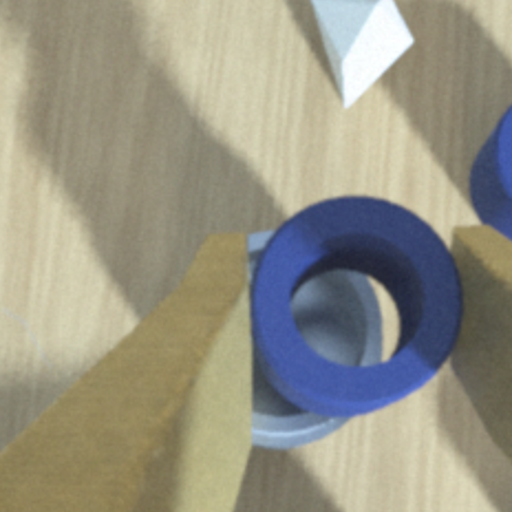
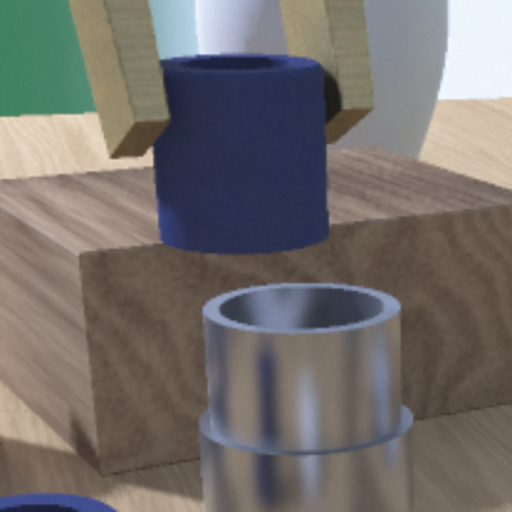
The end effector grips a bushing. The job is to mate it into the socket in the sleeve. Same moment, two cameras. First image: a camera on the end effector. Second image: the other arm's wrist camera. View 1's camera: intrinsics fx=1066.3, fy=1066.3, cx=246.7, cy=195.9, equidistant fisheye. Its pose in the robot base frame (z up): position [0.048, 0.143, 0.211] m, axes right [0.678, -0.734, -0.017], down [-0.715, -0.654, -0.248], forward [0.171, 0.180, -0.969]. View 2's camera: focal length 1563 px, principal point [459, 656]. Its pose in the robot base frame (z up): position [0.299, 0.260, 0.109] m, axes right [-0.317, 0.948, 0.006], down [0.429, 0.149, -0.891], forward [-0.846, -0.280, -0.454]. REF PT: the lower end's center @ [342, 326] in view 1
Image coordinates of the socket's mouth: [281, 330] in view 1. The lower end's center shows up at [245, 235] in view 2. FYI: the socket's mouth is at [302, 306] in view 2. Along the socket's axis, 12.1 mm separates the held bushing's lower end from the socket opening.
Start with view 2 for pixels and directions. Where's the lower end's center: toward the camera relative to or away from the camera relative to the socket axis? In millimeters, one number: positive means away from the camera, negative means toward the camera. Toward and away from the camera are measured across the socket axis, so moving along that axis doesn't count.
-1.7
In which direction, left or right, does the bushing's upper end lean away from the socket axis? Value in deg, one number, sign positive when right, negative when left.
-0.1
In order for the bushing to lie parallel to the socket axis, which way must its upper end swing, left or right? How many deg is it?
right, 0.1°
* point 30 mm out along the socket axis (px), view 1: [284, 301]
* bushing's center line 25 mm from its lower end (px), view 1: [357, 300]
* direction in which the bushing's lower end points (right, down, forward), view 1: [0.01, 0.25, 0.97]
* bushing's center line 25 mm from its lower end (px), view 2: [235, 68]
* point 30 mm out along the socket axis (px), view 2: [294, 115]
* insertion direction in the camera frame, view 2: [-0.01, 0.89, 0.45]
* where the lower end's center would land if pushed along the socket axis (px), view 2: [249, 310]
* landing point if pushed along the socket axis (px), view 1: [336, 336]
